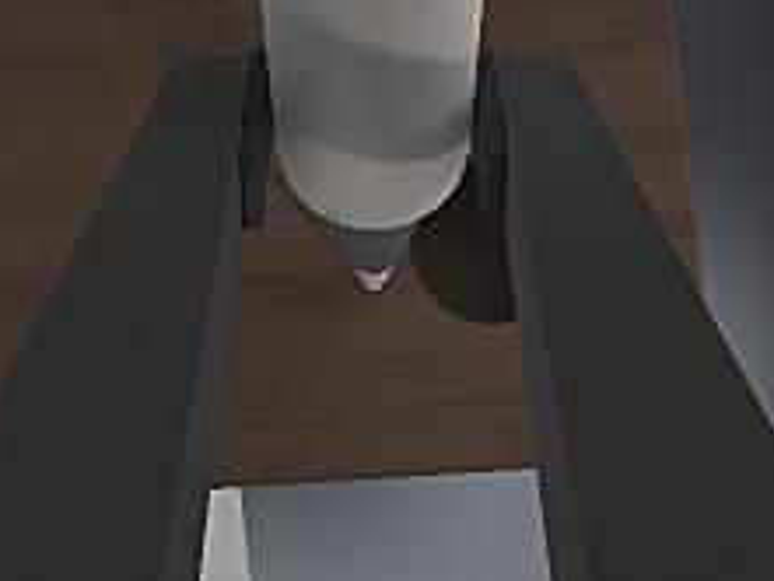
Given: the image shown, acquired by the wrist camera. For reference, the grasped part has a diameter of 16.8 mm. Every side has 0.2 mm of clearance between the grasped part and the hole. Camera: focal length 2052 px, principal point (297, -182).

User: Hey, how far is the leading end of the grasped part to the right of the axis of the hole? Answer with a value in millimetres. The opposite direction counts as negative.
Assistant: -12.0

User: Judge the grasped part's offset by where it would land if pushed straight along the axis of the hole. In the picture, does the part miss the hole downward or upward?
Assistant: It misses downward in the picture.

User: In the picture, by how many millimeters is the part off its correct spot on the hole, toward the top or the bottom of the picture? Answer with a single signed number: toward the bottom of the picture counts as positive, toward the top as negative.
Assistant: +4.4 mm

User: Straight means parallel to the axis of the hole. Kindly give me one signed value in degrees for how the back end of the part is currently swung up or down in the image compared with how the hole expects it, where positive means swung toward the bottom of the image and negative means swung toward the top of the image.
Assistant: -20°

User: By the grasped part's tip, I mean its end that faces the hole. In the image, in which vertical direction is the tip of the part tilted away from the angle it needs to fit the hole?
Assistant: Down

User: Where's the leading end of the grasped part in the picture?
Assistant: (373, 282)

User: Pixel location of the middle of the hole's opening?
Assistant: (490, 238)

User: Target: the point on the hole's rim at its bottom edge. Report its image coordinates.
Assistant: (492, 325)

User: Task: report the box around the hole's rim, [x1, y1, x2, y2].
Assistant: [406, 153, 575, 324]

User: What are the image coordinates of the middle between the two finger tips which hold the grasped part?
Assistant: (372, 85)

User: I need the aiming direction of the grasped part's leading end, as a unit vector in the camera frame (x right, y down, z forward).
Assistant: [0.03, 0.54, 0.84]

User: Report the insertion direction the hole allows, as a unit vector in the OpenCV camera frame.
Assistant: [0.09, 0.22, 0.97]

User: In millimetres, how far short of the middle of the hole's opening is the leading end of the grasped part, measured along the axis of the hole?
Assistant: Can't tell exactly from nearly end-on: about 0 to 21 mm. A side view would help.

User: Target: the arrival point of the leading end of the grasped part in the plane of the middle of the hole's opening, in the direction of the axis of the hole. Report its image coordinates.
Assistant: (374, 282)
